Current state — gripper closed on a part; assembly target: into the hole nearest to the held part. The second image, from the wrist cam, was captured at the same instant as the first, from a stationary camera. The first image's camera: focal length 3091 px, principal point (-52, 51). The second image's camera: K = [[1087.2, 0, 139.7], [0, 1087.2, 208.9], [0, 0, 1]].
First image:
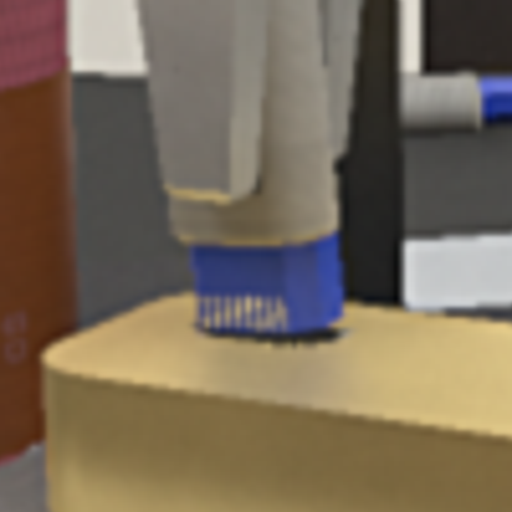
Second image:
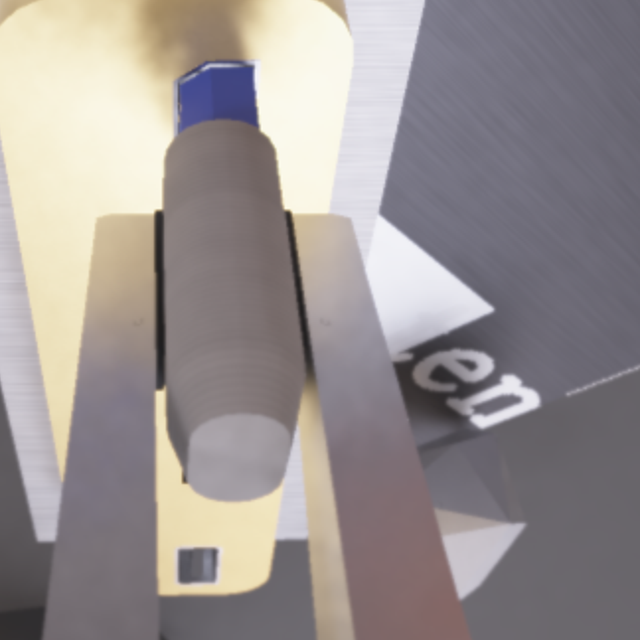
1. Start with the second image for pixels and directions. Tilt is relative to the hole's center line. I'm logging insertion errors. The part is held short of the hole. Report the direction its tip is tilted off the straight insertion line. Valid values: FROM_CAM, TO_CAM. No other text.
FROM_CAM
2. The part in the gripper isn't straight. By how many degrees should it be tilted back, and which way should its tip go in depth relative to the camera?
5°, tip toward the camera
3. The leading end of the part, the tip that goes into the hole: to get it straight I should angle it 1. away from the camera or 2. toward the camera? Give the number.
2
